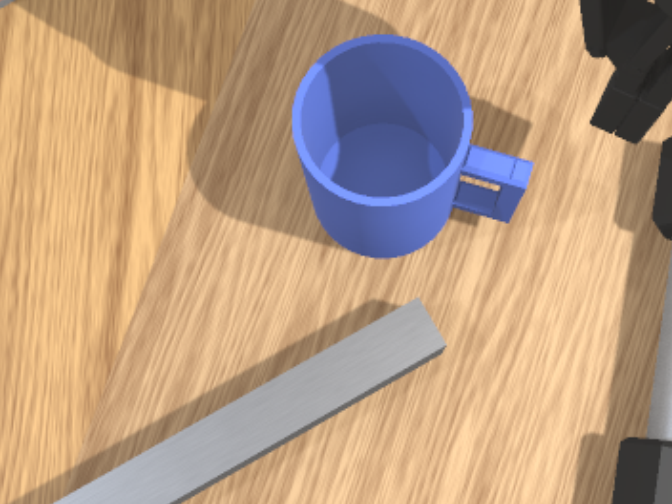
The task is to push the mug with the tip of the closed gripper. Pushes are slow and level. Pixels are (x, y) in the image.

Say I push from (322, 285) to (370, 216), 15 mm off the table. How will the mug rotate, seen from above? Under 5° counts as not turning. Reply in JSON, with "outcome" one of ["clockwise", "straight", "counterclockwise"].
{"outcome": "straight"}

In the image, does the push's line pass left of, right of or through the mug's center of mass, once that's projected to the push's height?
Through it

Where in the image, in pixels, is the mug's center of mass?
(395, 166)

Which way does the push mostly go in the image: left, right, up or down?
up
